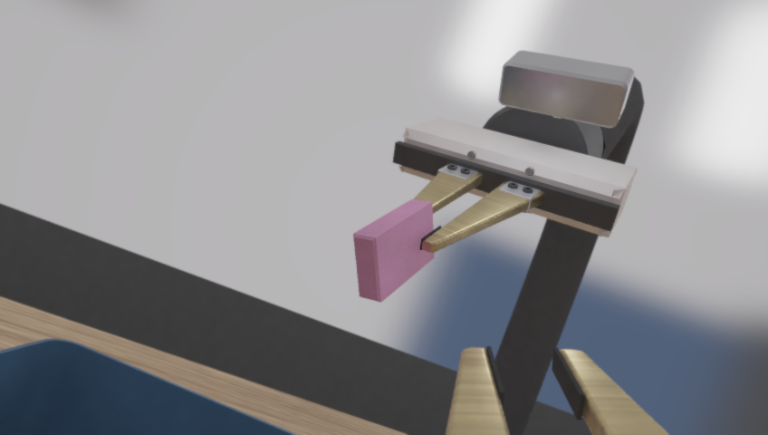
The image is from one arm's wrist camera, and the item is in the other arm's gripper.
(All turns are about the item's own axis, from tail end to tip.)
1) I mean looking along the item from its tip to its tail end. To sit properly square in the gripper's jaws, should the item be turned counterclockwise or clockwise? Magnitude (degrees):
clockwise, 12°
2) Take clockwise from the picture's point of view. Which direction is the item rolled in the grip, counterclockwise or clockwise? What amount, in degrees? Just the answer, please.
counterclockwise, 12°
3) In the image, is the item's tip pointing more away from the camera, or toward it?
toward
